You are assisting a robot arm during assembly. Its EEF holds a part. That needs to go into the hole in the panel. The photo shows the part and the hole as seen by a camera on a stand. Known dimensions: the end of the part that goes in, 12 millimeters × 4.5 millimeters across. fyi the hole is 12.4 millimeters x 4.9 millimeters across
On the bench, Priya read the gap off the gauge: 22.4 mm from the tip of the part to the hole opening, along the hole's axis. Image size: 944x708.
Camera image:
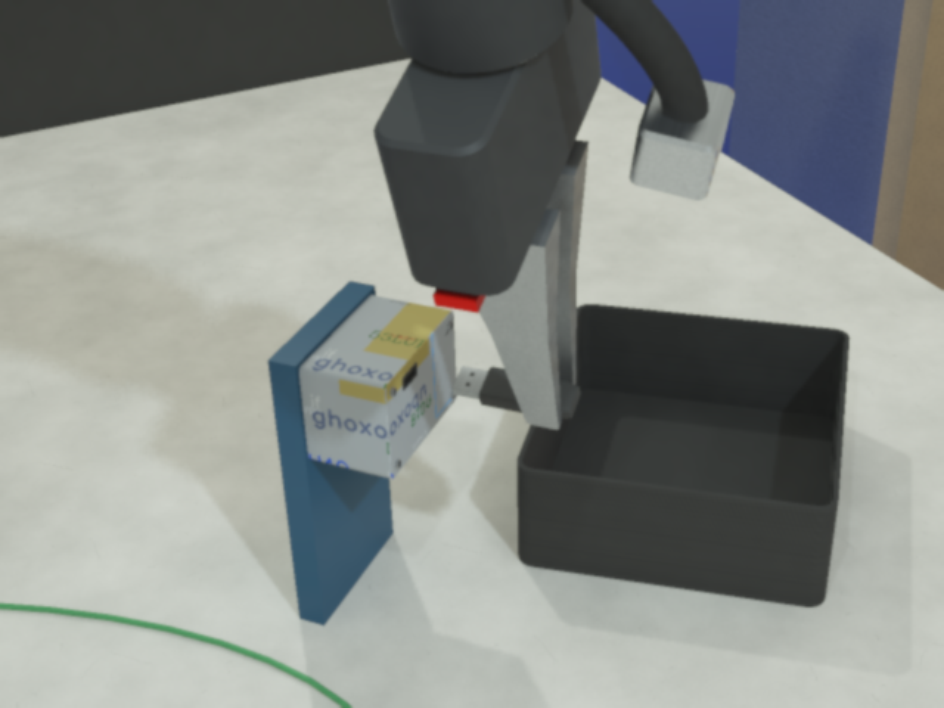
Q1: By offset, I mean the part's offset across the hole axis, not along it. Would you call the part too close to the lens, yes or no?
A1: Yes
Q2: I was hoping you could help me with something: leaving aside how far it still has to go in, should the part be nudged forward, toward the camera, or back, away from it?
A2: back
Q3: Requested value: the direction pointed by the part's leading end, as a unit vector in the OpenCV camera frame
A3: [-0.93, -0.17, 0.32]
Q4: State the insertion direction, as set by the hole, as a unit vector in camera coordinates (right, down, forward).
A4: [-0.92, -0.19, 0.35]
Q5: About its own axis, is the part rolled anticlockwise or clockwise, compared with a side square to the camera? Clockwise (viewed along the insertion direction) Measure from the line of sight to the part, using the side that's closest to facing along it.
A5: clockwise
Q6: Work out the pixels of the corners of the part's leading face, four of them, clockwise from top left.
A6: (461, 365), (463, 372), (453, 395), (451, 388)
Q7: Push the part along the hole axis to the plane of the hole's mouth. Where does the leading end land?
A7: (407, 369)
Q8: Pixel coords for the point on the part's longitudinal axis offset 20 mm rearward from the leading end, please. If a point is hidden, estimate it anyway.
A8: (504, 389)
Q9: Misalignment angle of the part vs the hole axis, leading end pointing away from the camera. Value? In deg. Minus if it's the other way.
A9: -2
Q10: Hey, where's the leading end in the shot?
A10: (457, 380)
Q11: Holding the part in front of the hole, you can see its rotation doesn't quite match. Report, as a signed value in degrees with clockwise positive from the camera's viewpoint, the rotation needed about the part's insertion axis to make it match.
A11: +20 degrees
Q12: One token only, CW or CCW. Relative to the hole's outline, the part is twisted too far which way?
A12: CCW
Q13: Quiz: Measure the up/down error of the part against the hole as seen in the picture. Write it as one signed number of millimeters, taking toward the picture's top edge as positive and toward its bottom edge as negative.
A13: +2.6 mm
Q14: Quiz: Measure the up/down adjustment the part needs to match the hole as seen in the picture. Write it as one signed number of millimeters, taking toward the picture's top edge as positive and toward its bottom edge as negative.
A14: -2.6 mm
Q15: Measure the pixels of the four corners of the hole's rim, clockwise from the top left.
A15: (416, 364), (416, 373), (403, 389), (402, 379)
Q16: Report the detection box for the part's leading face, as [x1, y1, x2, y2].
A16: [451, 365, 463, 395]
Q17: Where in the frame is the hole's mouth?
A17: (409, 376)
